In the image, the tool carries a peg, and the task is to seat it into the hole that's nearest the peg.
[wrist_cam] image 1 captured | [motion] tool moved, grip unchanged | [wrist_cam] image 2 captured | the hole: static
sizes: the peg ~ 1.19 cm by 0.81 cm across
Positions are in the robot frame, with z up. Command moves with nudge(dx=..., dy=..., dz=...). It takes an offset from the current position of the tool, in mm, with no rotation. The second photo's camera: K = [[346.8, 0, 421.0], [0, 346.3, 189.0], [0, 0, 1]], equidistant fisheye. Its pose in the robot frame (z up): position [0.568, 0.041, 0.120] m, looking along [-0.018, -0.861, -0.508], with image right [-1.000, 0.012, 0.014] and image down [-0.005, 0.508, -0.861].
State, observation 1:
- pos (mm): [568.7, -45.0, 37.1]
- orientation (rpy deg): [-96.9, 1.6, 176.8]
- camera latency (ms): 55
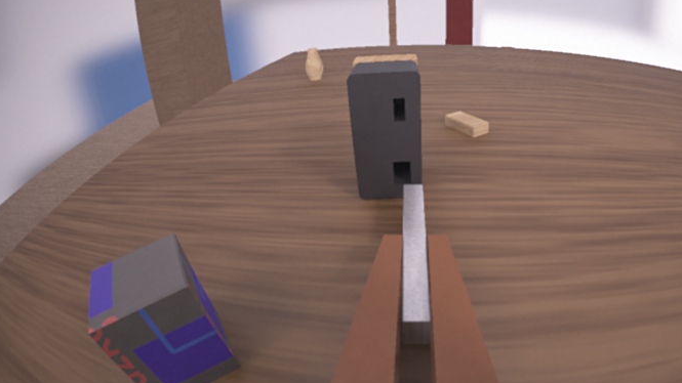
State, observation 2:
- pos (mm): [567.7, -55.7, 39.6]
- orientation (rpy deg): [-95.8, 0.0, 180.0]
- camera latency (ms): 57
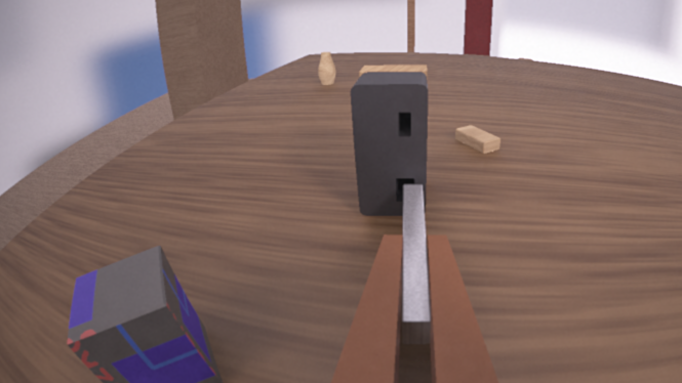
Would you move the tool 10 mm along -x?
nudge(dx=-10.0, dy=0.0, dz=0.0)
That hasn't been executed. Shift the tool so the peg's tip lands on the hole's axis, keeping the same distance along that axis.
nudge(dx=3.5, dy=0.0, dz=1.2)
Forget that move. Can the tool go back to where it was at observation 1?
nudge(dx=1.0, dy=10.7, dz=-2.5)
